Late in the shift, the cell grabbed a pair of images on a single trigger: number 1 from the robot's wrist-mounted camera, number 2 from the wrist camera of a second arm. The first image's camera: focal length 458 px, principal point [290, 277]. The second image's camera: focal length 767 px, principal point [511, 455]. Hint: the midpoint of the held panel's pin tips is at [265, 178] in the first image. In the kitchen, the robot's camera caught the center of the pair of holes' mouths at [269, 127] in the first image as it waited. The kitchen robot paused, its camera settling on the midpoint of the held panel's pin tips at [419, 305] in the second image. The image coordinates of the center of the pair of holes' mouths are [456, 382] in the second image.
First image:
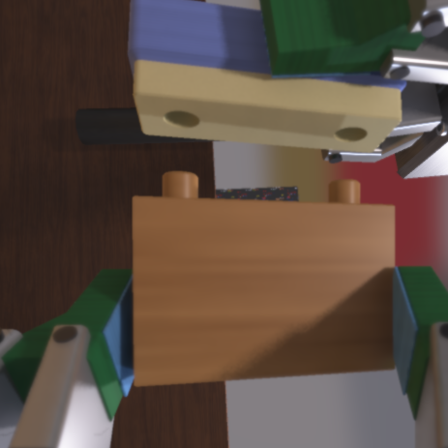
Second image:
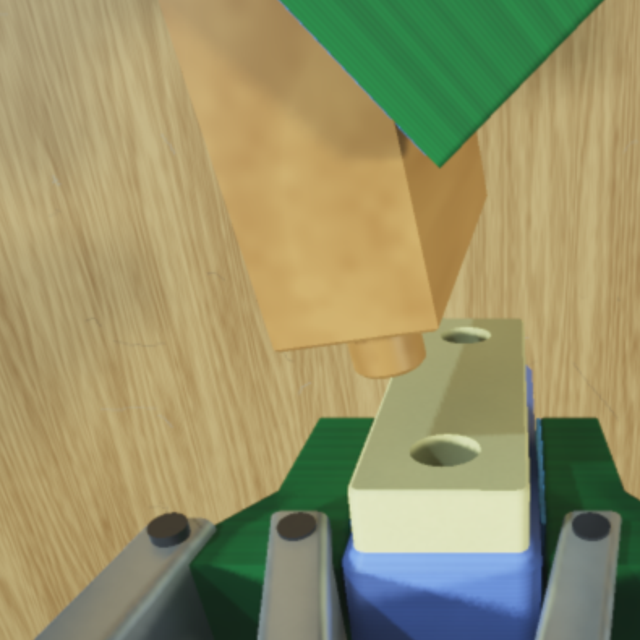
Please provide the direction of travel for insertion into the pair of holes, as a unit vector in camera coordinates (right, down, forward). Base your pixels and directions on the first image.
[-0.01, -0.99, 0.15]

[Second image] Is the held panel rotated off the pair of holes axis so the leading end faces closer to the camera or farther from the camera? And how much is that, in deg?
1° farther

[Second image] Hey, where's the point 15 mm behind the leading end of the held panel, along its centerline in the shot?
[394, 192]

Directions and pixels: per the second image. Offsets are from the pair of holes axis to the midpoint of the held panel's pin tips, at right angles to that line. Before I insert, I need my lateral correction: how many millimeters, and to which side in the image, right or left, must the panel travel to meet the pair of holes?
4.7 mm, right

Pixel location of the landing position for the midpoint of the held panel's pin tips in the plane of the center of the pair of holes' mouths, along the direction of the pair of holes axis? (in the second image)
[424, 382]

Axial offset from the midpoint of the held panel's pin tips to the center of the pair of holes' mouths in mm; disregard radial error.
11.3 mm

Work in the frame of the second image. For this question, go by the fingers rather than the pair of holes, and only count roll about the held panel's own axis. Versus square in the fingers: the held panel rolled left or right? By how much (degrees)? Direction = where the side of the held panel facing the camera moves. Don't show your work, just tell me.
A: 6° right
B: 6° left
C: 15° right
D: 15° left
D

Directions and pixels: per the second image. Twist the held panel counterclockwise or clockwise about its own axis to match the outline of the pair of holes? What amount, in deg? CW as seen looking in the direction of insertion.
3° counterclockwise

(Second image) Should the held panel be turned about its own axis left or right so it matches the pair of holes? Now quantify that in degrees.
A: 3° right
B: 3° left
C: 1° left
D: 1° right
A

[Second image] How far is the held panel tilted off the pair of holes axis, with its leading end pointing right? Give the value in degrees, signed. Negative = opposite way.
9

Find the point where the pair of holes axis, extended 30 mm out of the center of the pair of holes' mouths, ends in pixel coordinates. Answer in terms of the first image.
[269, 246]

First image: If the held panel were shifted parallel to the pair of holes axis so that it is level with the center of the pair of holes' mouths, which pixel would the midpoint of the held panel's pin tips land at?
[265, 136]

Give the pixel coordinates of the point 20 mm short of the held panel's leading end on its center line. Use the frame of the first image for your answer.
[266, 257]

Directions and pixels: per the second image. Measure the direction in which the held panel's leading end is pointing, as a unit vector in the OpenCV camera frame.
[0.16, 0.86, 0.48]

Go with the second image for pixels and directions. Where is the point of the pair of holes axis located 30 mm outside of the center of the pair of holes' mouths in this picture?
[449, 160]

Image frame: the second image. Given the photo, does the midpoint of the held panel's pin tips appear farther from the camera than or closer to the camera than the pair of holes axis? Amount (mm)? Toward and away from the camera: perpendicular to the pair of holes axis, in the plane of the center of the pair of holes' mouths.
0.6 mm farther

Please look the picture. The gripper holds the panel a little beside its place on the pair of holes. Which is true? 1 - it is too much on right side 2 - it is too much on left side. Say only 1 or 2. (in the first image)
2

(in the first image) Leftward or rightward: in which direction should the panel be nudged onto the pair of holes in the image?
Rightward
